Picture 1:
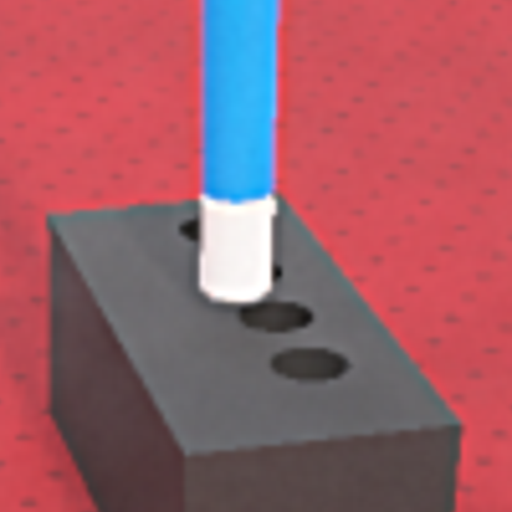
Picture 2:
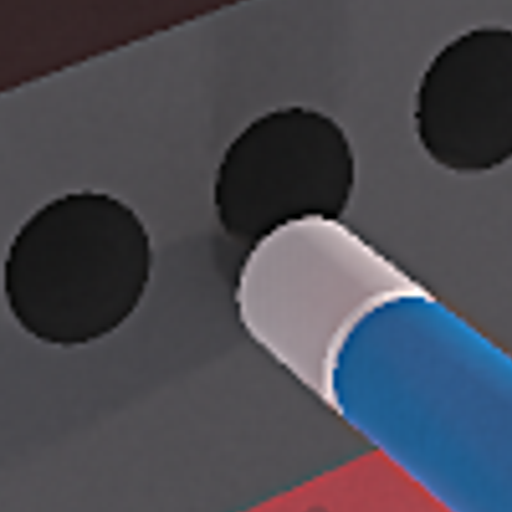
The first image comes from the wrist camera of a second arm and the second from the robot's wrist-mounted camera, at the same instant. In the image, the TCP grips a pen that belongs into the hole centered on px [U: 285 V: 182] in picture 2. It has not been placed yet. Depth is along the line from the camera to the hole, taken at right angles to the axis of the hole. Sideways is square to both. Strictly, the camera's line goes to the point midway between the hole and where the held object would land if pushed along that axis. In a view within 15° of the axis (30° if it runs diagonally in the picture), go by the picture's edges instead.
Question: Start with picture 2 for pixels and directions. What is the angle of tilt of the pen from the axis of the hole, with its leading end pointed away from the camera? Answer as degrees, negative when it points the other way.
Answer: -1

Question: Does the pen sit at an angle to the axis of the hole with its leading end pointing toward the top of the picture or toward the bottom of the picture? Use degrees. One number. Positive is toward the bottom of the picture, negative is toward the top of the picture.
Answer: -1

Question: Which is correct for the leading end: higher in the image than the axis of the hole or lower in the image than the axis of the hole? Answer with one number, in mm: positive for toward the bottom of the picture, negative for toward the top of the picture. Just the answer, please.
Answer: 4.3

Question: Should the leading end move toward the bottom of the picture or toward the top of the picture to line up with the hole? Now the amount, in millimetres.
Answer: up, 4.3 mm
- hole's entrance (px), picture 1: (275, 316)
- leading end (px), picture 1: (235, 292)
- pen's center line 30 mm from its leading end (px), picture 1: (239, 50)
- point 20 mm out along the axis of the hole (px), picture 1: (283, 159)
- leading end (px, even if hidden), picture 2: (295, 278)
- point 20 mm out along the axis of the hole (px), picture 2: (445, 304)
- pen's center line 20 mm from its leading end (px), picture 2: (458, 415)
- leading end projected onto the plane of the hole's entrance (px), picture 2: (274, 261)
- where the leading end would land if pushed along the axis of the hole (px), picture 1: (234, 313)
